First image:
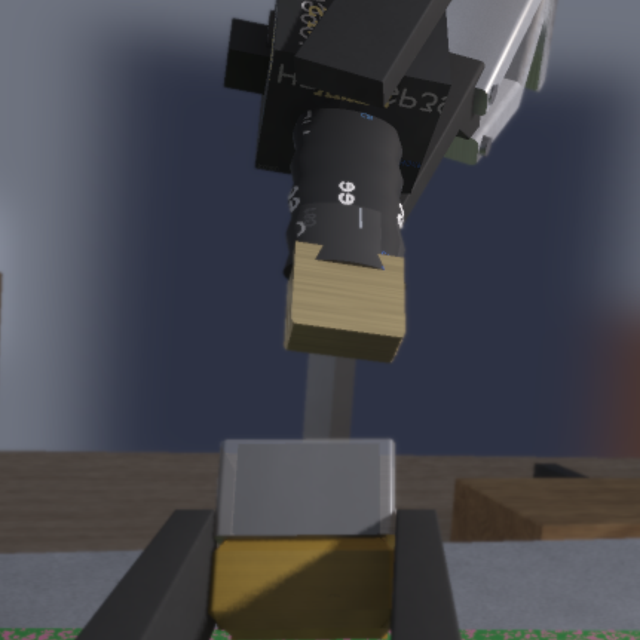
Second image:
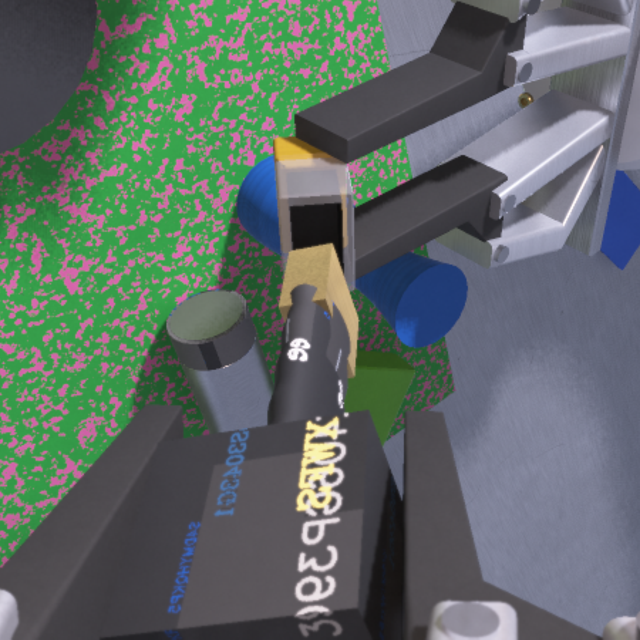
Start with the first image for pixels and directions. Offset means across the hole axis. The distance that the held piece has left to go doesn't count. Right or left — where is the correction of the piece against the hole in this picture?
Left
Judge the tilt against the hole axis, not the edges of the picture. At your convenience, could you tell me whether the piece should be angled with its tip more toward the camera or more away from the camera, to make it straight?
Away
